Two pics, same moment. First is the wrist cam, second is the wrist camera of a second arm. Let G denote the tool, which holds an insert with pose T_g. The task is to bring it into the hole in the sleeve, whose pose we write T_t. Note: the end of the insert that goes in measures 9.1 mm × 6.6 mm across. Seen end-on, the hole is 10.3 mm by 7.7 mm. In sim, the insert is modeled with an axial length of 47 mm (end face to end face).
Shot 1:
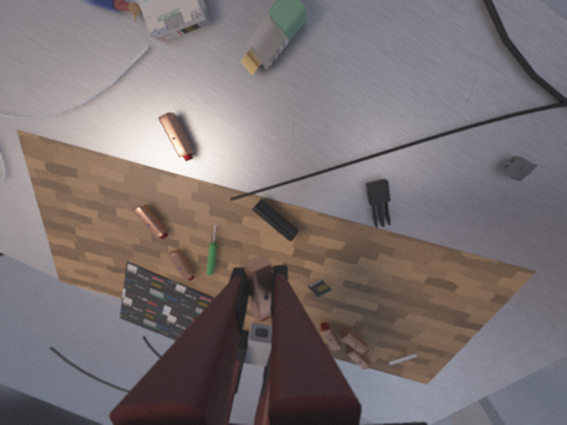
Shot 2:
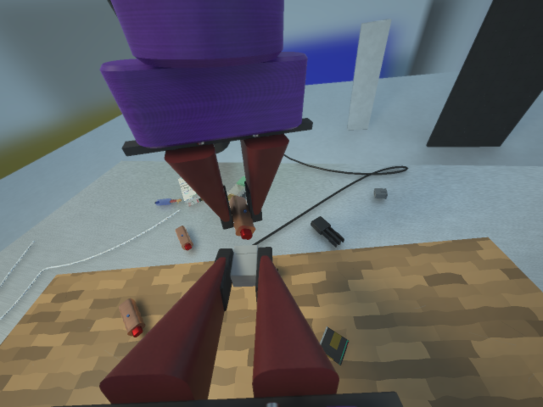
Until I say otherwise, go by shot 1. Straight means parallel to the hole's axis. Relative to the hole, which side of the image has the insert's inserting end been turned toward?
Right
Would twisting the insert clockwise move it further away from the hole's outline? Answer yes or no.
No
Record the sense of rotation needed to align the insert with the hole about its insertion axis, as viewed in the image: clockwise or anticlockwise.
clockwise
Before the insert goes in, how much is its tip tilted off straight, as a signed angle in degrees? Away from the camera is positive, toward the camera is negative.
+5°
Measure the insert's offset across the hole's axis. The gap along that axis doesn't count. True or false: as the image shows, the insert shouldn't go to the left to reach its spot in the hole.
True
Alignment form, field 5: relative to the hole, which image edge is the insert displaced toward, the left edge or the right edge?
Left edge
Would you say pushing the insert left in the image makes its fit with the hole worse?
Yes
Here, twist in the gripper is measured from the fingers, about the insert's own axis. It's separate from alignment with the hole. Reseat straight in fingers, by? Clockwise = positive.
+31°
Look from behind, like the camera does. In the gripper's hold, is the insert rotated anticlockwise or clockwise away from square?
It's rotated anticlockwise by 31 degrees.
